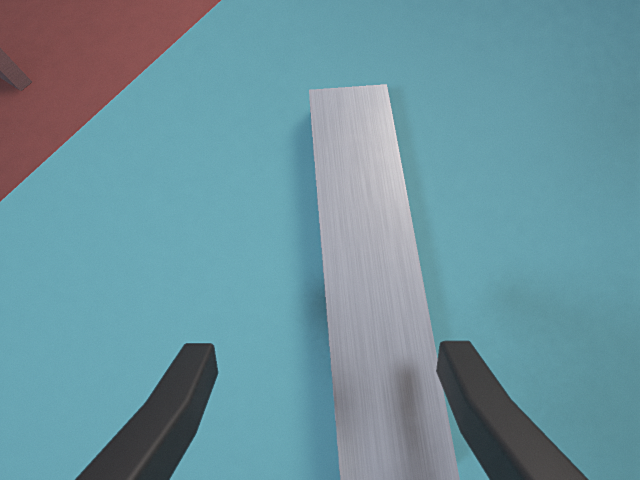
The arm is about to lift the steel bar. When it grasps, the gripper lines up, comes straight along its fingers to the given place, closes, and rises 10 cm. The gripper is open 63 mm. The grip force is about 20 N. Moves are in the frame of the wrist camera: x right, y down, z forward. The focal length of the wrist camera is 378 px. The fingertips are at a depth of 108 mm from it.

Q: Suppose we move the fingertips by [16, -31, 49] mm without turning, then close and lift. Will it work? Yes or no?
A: Yes
